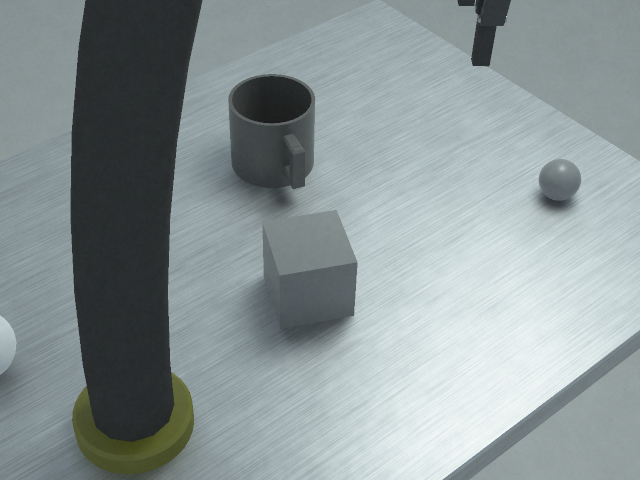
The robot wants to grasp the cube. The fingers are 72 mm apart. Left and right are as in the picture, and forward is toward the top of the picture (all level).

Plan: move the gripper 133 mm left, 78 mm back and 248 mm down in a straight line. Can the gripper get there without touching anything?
No.
